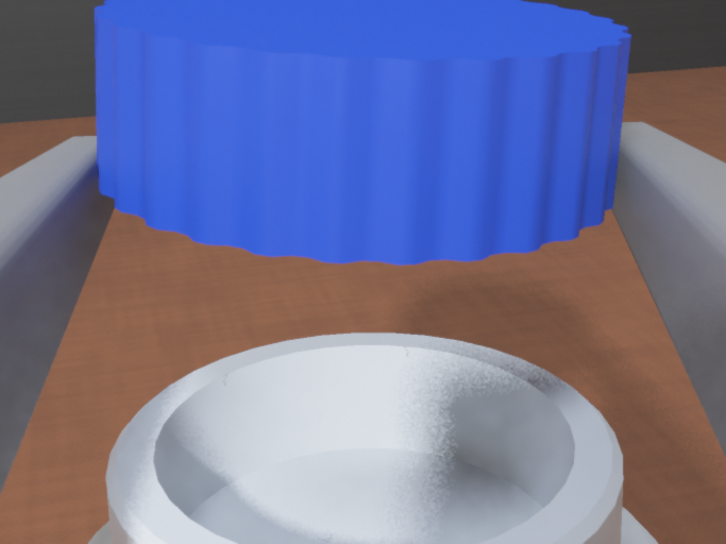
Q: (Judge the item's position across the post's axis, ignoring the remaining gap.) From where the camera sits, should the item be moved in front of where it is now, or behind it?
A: in front
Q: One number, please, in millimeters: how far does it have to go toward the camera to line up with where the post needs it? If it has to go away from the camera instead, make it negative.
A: +16.2 mm
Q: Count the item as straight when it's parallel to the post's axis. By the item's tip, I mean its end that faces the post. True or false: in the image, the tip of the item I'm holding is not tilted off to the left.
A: False
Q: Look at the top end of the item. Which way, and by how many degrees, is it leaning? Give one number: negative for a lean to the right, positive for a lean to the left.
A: -4°
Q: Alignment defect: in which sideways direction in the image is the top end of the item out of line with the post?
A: Right
